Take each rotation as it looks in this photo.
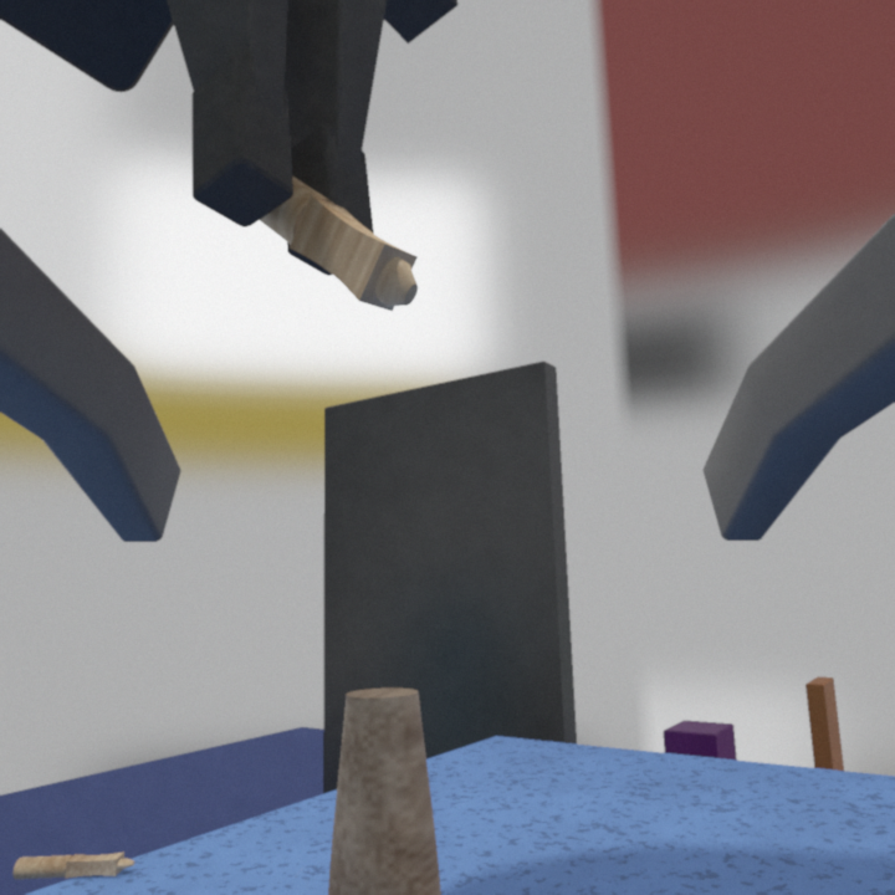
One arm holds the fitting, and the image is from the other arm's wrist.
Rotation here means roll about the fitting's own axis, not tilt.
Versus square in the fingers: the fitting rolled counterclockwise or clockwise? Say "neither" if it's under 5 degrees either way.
counterclockwise
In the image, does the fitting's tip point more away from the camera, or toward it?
toward
